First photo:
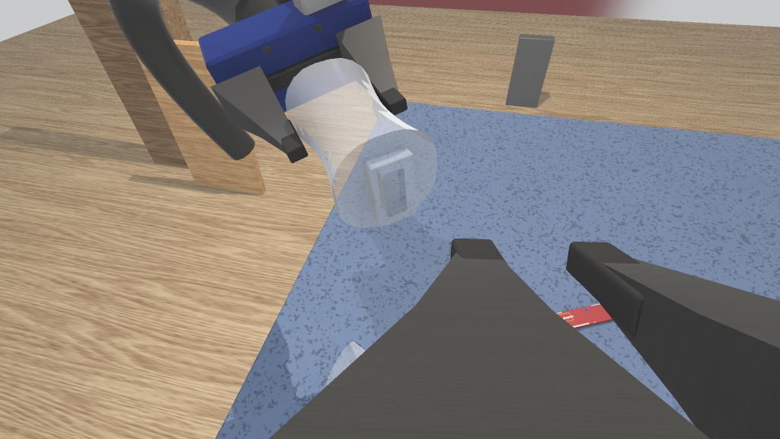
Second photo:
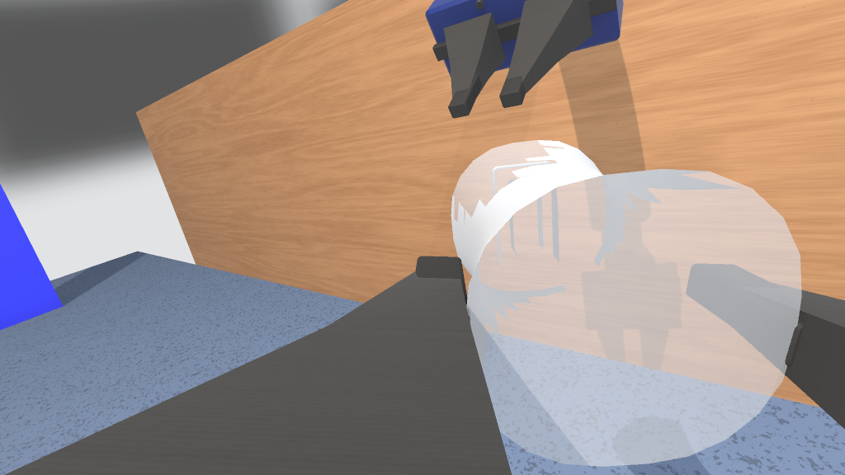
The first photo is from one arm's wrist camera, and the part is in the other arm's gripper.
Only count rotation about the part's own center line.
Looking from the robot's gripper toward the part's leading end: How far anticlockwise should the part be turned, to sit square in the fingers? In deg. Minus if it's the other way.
-7.3

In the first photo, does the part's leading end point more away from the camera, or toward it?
toward

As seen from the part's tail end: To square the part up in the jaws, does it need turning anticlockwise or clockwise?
clockwise

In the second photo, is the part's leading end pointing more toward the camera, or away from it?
away

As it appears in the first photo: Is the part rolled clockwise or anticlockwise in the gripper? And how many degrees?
clockwise, 7.3 degrees
